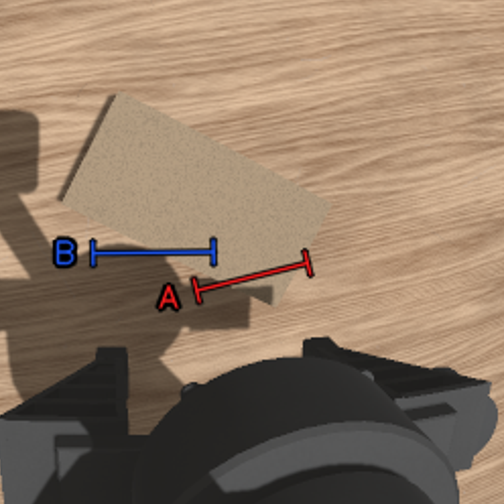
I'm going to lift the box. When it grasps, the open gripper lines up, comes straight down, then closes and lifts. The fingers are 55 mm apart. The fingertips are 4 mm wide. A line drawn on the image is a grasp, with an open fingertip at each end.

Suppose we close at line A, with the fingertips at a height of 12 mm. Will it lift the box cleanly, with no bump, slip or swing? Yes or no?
No
